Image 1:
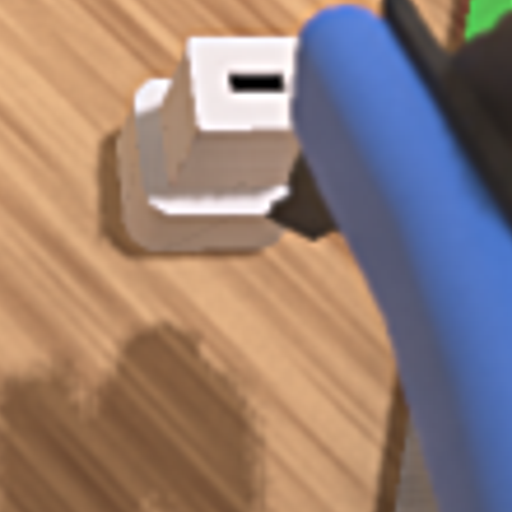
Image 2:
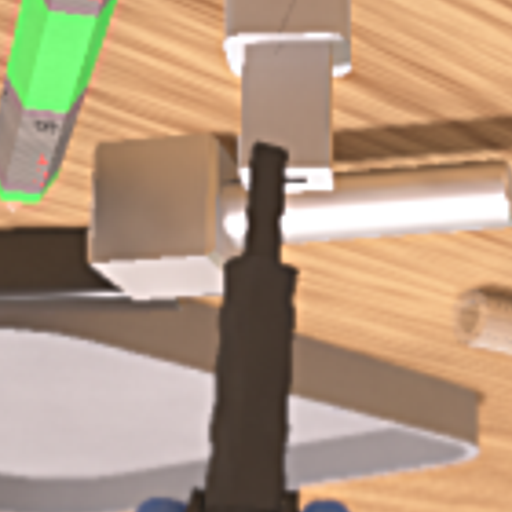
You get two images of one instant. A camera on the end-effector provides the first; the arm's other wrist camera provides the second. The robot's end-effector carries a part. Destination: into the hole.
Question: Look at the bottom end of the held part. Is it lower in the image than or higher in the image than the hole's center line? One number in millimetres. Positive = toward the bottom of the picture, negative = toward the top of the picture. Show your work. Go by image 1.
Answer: Tip at x=290, y=223, hole at x=256, y=82
Gap along the axis ≈ 0.3 mm
Pushed straight in, it lands at x=289, y=224
Its miss has a component of 143.3 px toward the bottom of the picture
Scale that way ≈ 13.95 px/mm
Offset = 143.3 / 13.95 = 10.3 mm
=> 10.3

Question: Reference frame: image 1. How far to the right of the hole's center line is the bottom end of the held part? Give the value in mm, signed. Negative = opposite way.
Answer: 1.0

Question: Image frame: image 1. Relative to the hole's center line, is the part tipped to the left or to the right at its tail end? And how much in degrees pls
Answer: 2 degrees right

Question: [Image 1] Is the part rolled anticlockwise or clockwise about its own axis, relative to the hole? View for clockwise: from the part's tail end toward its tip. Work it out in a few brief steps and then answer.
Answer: Across its tip, its midline runs from x=269, y=212 to x=311, y=234
Matched to the hole, that would run from x=268, y=223 to x=312, y=223
So it's rolled about 28° clockwise
=> clockwise

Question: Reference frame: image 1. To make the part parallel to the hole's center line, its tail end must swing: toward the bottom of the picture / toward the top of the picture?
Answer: up

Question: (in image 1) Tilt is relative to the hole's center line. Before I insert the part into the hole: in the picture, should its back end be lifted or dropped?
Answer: Lifted
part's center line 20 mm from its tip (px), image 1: x=373, y=176
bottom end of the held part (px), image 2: x=269, y=146
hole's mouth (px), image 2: x=287, y=180
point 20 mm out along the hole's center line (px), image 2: x=284, y=364
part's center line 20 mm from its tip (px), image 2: x=256, y=332
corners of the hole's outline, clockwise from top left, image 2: x=266, y=177, x=306, y=176, x=307, y=182, x=268, y=183
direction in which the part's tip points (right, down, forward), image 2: [0.00, -0.87, 0.48]
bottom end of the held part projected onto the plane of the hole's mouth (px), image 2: x=269, y=143
